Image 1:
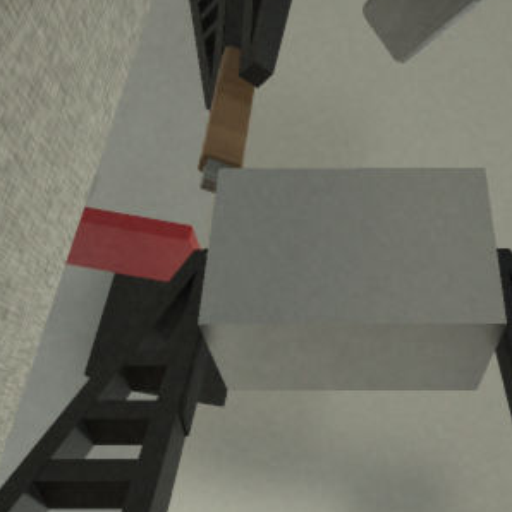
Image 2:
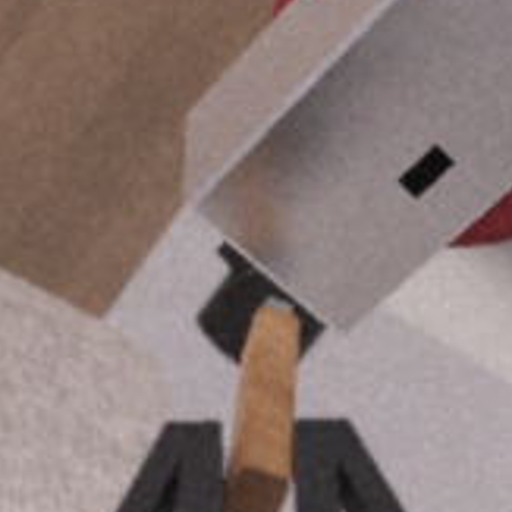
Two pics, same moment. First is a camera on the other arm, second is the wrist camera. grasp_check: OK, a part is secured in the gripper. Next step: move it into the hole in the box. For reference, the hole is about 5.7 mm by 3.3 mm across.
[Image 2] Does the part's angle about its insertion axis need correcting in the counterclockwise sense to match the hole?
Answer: No.

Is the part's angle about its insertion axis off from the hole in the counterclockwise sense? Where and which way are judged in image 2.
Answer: Yes.

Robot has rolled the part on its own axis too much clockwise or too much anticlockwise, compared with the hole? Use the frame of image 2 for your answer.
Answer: anticlockwise

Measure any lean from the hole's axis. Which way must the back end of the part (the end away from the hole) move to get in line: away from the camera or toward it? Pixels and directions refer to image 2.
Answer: Away from the camera

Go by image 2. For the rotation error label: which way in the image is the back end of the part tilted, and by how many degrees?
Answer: Left, 4°

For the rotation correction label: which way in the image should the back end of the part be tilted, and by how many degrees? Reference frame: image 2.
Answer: Right, 4°

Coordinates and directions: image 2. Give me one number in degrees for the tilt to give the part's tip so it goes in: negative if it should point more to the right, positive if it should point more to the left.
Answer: +4°

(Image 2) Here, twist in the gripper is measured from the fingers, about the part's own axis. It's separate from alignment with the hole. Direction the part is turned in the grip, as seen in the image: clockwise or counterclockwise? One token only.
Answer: clockwise

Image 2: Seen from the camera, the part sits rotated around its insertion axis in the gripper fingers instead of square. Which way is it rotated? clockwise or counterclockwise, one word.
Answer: clockwise

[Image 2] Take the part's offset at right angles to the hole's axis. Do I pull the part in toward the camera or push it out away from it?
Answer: Pull it in toward the camera, 12.1 mm.

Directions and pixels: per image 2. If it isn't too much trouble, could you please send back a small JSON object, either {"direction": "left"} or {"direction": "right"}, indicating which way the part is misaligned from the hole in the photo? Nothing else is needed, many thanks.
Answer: {"direction": "left"}
